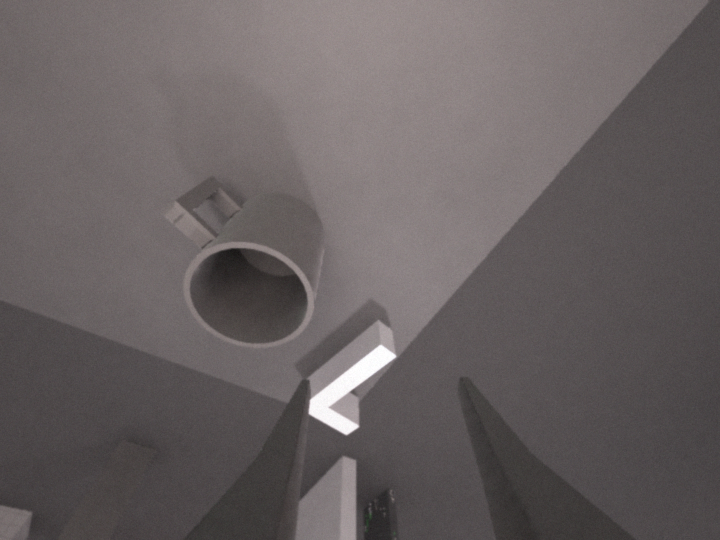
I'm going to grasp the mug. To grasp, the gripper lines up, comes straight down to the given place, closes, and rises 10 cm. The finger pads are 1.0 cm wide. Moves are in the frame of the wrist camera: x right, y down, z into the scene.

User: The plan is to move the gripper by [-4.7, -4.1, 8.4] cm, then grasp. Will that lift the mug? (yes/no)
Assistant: yes
